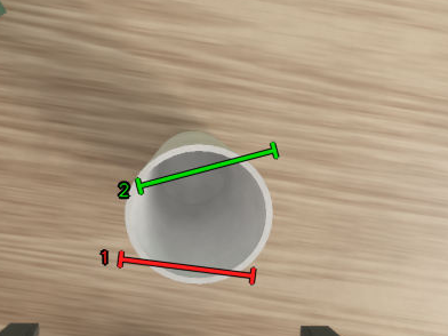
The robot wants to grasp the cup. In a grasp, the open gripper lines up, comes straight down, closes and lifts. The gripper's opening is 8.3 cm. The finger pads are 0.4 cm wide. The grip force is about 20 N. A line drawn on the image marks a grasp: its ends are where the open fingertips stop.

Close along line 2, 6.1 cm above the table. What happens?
A finger hits the cup on the way in.
